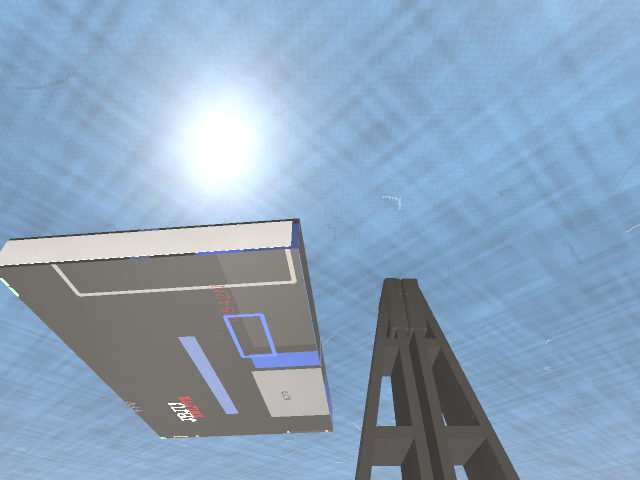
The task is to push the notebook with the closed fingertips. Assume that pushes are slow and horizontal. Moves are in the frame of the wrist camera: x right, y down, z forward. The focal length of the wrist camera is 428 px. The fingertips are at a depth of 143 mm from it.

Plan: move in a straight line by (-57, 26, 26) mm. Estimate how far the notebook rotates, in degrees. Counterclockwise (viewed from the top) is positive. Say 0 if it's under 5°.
0
